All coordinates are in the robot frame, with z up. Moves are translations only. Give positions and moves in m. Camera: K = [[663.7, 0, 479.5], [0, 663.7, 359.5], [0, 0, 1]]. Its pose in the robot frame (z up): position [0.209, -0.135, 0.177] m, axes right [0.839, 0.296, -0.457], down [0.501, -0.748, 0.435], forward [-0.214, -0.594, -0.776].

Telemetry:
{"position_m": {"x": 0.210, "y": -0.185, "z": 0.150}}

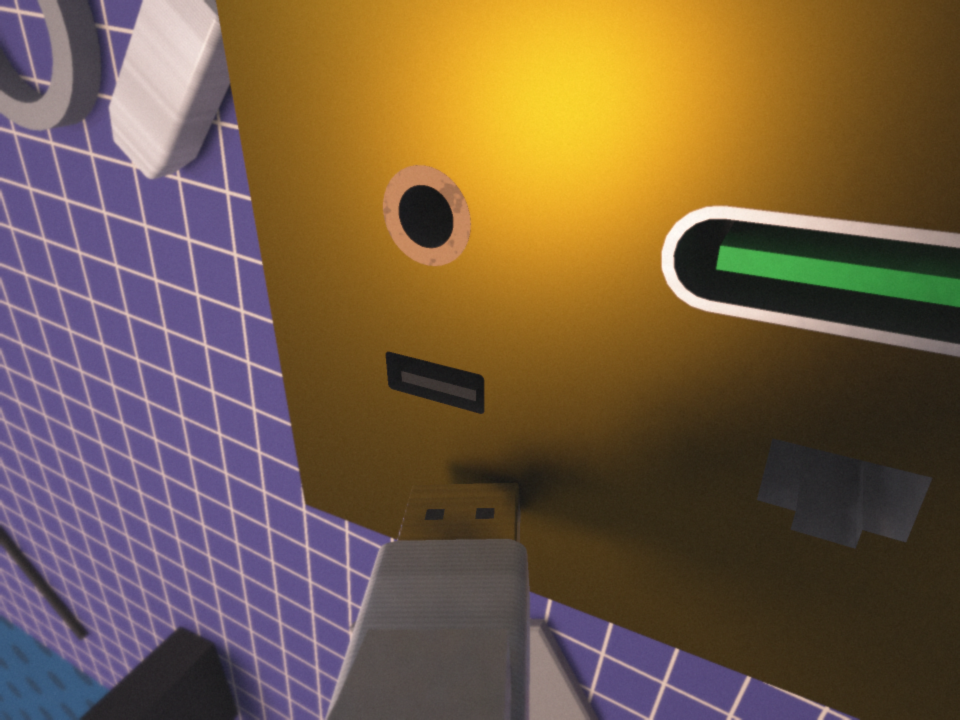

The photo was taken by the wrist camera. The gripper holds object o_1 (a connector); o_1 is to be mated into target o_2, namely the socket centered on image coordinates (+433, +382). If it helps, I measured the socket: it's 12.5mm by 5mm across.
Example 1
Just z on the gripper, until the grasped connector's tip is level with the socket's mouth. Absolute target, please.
{"x": 0.210, "y": -0.185, "z": 0.147}
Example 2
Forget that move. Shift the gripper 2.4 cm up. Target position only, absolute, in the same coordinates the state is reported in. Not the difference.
{"x": 0.210, "y": -0.185, "z": 0.174}
